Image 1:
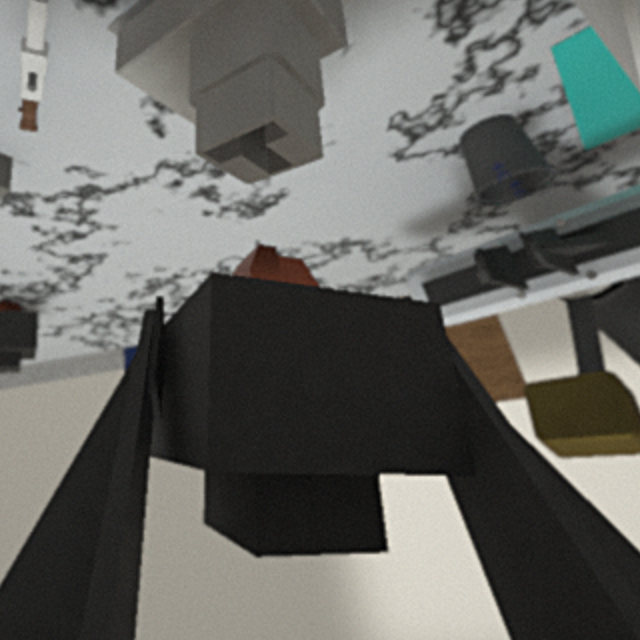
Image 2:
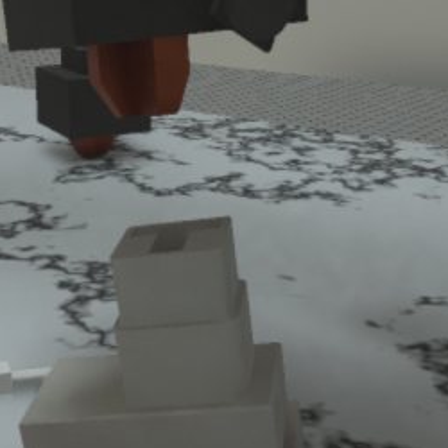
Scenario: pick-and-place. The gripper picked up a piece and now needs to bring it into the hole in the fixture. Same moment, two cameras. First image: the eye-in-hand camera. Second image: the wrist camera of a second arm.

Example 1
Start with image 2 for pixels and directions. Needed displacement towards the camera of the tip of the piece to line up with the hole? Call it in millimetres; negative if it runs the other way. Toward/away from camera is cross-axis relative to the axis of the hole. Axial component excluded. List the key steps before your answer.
Image 2: tip at (155, 114), hole at (172, 237)
Image 1: tip at (273, 258), hole at (259, 155)
Let g be the gap along the axis, d the offset away from image 2's camera, and s the offset to the right in image 2
s ≈ 0.2 mm
In image 2 it looks 27.9 mm out along the axis: 0.96 g + 0.28 d = 27.9
In image 1 it looks 2.0 mm across the axis (right is positive): -0.68 d + 0.73 s = 2.0
Solving: g = 29.9 mm, d = -2.7 mm
Answer: -2.7
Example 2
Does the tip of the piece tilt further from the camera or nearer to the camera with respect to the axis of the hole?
Nearer
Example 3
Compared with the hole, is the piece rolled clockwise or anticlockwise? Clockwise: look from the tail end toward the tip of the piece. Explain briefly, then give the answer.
Across its tip, its midline runs from (126, 118) to (184, 110)
Matched to the hole, that would run from (125, 116) to (186, 111)
So it's rolled about 33° anticlockwise
Answer: Anticlockwise
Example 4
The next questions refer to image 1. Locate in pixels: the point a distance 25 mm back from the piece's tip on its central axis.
(277, 355)
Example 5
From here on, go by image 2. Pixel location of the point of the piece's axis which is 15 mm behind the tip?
(149, 44)
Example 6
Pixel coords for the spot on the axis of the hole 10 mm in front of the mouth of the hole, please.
(166, 196)
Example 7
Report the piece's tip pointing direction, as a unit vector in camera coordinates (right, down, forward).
[0.10, 0.93, 0.36]
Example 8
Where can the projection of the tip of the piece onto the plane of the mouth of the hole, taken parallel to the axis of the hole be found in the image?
(173, 240)
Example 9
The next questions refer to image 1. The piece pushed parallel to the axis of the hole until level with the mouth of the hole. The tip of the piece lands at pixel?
(267, 157)
